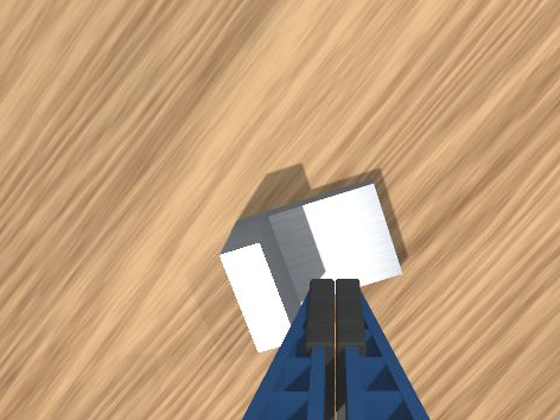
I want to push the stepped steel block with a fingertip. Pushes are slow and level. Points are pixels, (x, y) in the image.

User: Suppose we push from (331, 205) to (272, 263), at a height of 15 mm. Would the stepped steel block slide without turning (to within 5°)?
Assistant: No
